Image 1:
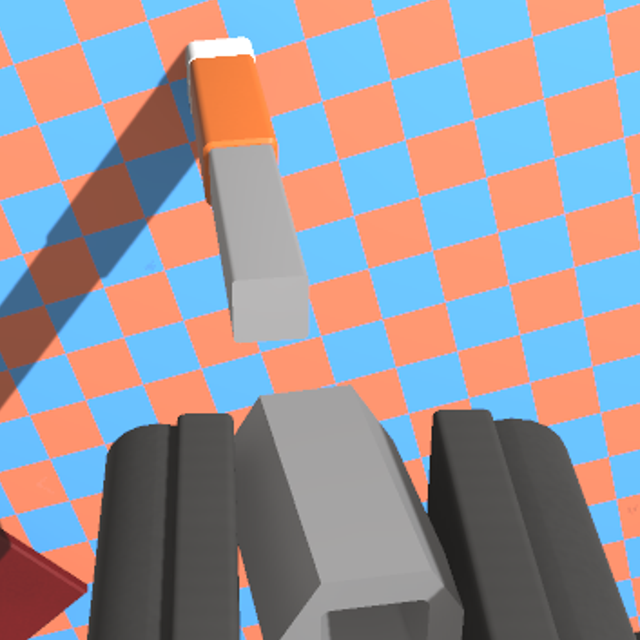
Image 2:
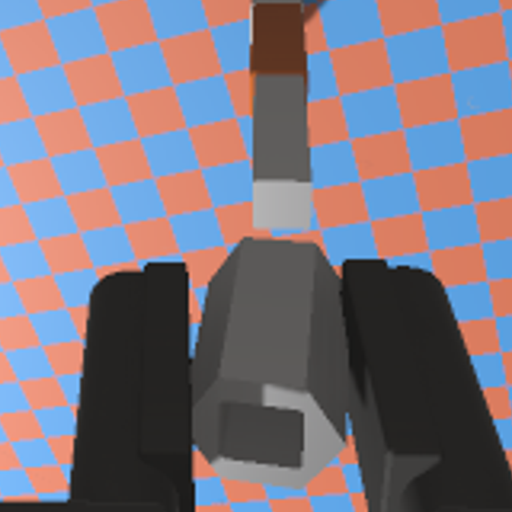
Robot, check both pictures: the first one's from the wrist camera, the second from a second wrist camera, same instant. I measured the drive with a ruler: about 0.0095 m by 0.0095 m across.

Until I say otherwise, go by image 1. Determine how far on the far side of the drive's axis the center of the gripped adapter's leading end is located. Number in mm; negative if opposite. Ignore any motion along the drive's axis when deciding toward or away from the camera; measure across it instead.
+2.8
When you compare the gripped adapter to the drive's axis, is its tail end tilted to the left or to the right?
Right
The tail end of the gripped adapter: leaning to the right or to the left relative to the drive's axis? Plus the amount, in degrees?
4.9° right
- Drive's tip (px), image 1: (270, 310)
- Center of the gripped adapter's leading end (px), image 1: (304, 449)
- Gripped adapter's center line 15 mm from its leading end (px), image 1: (338, 545)
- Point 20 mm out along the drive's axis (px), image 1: (291, 408)
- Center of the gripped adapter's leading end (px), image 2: (278, 286)
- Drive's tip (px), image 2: (281, 205)
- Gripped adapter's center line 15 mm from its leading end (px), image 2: (269, 360)
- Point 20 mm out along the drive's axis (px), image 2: (283, 283)
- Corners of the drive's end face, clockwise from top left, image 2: (252, 180), (312, 181), (310, 229), (252, 228)
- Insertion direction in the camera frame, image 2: [0.18, -0.52, 0.84]
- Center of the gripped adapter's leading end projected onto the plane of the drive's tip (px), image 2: (276, 191)
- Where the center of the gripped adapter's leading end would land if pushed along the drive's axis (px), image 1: (277, 327)
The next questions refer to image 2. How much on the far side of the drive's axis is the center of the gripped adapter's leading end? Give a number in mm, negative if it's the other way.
-2.7
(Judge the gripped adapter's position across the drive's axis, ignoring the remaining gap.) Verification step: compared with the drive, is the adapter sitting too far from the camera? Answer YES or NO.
NO
